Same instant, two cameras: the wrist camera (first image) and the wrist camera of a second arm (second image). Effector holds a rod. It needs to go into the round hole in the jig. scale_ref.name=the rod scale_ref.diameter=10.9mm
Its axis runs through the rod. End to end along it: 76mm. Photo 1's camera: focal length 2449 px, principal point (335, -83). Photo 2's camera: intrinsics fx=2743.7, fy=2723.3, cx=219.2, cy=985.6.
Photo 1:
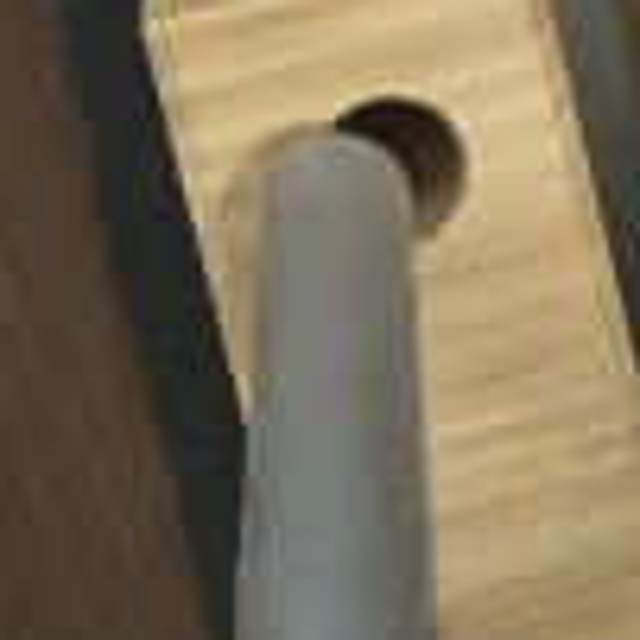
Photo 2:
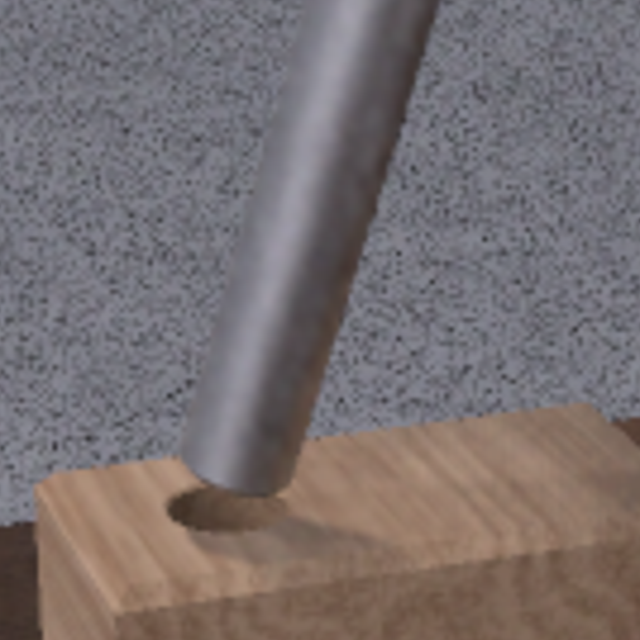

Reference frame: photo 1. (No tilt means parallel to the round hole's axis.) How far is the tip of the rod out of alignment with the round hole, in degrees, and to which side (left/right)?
4 degrees, right

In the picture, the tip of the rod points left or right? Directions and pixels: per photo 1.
right

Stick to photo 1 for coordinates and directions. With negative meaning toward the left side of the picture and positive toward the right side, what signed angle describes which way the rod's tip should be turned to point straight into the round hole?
-4°

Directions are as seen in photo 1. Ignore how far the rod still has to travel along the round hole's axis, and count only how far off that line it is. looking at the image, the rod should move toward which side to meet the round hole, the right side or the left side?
the right side

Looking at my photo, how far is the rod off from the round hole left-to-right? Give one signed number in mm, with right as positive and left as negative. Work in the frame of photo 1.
-4 mm

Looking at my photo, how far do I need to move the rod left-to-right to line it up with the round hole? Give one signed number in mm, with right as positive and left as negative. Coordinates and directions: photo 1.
+4 mm

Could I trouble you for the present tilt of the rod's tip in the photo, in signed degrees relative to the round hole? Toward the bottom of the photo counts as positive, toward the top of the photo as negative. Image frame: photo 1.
-16°

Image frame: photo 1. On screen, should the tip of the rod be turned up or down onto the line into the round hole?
down

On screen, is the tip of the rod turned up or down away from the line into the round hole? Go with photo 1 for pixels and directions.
up
